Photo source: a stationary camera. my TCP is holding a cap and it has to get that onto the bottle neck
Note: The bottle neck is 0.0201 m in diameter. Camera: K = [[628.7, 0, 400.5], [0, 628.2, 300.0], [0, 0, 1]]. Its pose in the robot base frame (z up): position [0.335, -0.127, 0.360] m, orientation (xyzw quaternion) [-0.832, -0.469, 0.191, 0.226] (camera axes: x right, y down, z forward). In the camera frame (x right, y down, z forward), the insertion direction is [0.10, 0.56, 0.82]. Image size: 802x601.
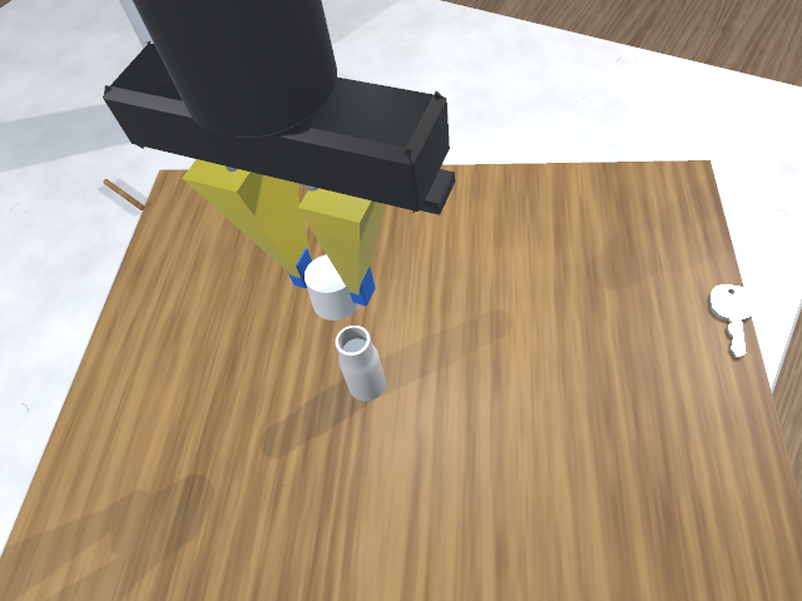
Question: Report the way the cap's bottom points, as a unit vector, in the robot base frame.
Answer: [0.06, -0.06, -1.00]
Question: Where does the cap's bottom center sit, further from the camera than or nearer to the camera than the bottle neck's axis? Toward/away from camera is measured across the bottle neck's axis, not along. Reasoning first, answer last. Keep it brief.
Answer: Bottom at [336, 301], bottle neck at [352, 340]
Gap along the axis ≈ 42.5 mm
Pushed straight on, it lands at [351, 342]
Its miss has a component of 2.2 px nearer to the camera
Scale that way ≈ 1.5 px/mm
Offset = 2.2 / 1.5 = 1.5 mm
Answer: Nearer
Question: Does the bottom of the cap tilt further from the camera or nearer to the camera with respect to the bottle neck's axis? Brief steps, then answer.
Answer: If it were straight, the cap would be seen about 36° from end-on
It's seen about 40° from end-on
Its top leans 40 - 36 = 4° further from the camera, so its bottom points nearer to the camera
Answer: Nearer
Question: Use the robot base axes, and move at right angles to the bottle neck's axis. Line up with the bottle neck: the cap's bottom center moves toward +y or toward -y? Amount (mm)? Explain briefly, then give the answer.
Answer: Move to the right ≈ 1.3 mm, along [0.19, 0.98, 0.00]
Move further from the camera ≈ 1.5 mm, along [-0.98, 0.19, 0.00]
y: 1.3 × 0.98 + 1.5 × 0.19 = 1.6 mm
Answer: 1.6 mm +y
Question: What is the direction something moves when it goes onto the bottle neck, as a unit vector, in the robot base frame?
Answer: [0.00, 0.00, -1.00]
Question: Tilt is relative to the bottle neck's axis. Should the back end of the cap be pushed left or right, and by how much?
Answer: Left, 3°
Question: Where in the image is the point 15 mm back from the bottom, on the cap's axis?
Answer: [332, 282]
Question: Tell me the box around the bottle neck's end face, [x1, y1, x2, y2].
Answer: [335, 325, 369, 354]
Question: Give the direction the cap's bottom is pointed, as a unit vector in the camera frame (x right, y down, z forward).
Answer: [0.08, 0.62, 0.78]
